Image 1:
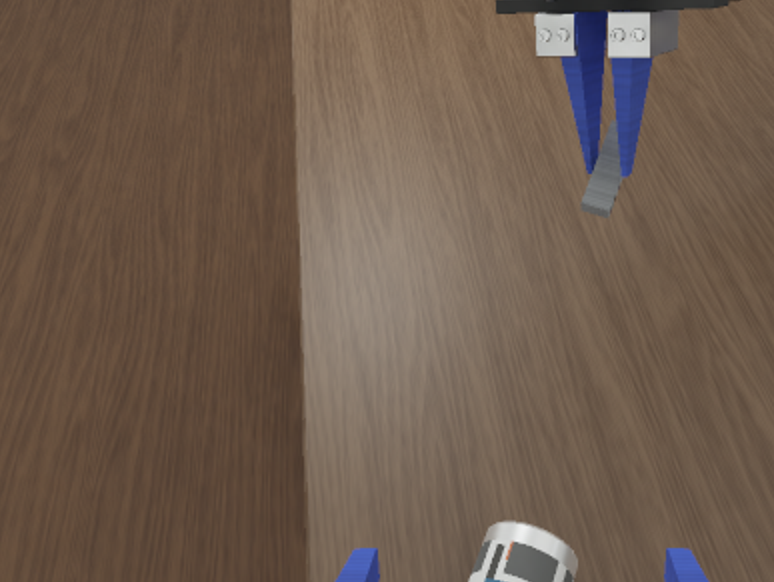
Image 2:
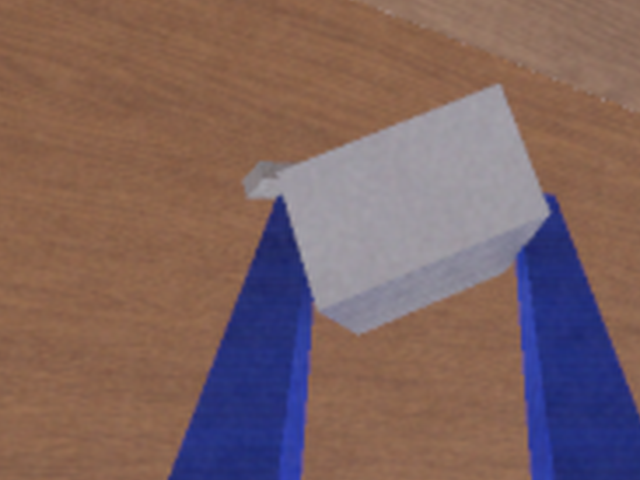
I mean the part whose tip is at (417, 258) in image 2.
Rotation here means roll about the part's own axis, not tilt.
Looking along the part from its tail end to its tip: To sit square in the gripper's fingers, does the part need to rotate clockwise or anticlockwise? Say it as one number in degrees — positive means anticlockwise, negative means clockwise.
-21
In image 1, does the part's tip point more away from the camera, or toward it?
Toward
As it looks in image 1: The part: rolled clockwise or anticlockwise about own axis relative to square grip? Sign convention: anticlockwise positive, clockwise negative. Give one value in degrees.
-21
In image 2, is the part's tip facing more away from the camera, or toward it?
Away
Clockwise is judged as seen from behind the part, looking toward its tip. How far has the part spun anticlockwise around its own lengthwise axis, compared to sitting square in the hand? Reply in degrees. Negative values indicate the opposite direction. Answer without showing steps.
+21
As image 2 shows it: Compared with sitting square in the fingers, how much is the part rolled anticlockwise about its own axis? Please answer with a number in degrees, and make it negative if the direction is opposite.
+21
